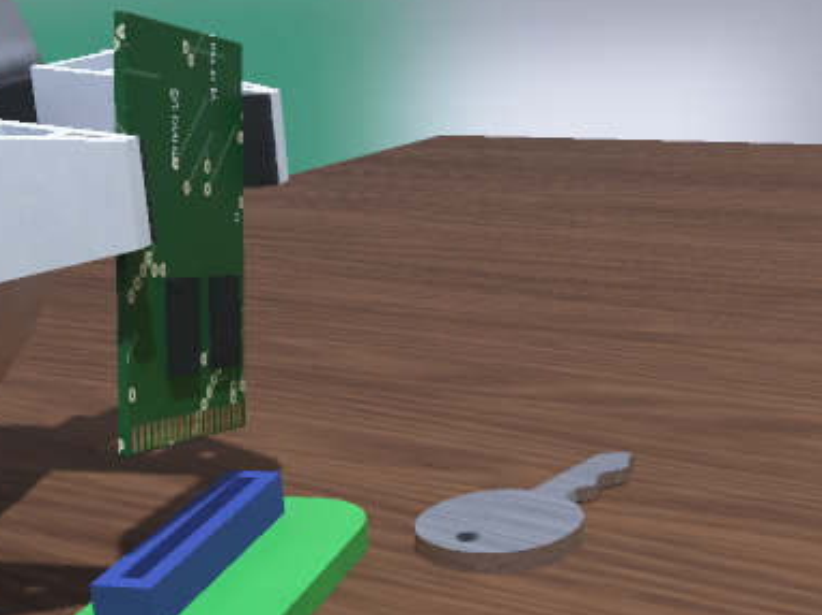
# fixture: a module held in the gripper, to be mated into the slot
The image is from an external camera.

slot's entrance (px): [192, 524]
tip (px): [186, 440]
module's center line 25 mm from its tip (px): [184, 271]
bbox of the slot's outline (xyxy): [119, 477, 256, 578]
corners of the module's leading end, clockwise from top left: [118, 456], [235, 426], [244, 426], [129, 456]
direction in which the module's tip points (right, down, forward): [0.00, 1.00, 0.05]
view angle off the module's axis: 83 degrees
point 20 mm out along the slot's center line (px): [177, 395]
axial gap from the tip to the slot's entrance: 12.5 mm
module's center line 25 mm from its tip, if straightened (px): [166, 276]
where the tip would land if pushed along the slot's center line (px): [196, 518]

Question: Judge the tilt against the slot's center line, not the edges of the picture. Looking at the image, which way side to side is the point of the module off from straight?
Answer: Left

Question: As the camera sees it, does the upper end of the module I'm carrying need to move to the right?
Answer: No

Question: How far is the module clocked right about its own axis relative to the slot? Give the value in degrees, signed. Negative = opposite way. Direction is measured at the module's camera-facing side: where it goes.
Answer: 0

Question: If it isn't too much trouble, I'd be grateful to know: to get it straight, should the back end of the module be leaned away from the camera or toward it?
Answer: Toward

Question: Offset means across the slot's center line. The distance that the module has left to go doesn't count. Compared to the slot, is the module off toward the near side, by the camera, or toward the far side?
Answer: Toward the far side, 2.0 mm.

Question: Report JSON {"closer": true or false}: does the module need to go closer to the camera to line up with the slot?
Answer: {"closer": true}
